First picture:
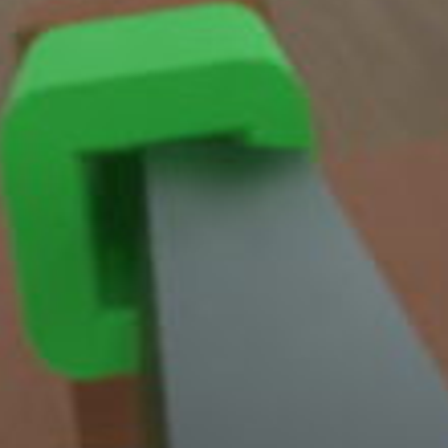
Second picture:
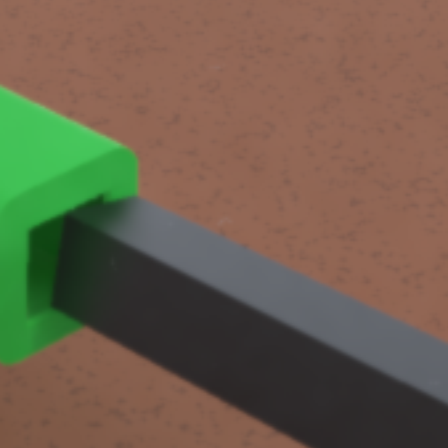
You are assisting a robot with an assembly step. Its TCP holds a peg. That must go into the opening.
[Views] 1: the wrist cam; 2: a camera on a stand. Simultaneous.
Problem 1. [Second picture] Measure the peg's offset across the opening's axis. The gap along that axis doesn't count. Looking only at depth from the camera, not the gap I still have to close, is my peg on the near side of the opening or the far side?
It's on the far side.

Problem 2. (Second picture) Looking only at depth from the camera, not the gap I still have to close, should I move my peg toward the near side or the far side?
Toward the near side.

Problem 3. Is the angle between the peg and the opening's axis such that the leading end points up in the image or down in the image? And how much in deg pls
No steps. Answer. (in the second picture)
1.0° down

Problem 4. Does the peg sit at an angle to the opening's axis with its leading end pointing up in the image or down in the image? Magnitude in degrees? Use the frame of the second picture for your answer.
1.0° down

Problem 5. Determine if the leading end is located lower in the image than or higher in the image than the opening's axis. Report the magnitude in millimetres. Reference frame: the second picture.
3 mm higher

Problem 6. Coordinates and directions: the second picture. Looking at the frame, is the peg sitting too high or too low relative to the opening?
Too high

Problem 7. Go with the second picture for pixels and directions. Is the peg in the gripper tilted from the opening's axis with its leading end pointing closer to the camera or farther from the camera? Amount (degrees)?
0.3° farther

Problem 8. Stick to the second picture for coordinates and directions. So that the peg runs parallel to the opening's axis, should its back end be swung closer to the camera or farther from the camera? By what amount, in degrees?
0.3° farther

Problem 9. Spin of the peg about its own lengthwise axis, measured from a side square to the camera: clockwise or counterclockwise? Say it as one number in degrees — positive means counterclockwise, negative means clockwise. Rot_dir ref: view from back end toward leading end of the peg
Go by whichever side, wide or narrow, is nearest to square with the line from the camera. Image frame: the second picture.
28.6

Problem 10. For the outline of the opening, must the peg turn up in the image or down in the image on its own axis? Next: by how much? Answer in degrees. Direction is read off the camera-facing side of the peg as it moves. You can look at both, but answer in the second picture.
11.0° down

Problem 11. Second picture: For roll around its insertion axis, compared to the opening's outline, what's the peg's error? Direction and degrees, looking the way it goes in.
Clockwise 11.0°
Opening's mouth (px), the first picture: [173, 225]
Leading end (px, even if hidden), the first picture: [219, 221]
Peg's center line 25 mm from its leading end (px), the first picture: [234, 280]
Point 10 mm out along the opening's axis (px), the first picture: [176, 249]
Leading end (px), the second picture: [91, 249]
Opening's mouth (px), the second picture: [68, 258]
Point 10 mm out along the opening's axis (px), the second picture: [115, 284]
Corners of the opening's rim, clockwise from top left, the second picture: [31, 232], [107, 195], [104, 283], [30, 322]
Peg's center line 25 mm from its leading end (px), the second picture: [212, 311]
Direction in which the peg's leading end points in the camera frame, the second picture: [-0.66, -0.44, 0.61]
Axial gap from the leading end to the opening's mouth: 0 mm
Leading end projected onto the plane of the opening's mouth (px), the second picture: [89, 249]
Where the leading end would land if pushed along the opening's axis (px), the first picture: [218, 220]

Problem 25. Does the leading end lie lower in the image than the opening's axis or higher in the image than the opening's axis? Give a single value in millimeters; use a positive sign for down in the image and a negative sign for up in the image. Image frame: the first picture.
-1

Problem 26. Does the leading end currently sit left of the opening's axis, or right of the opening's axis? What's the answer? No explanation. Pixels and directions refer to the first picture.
Right

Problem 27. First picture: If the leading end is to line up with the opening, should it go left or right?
Left
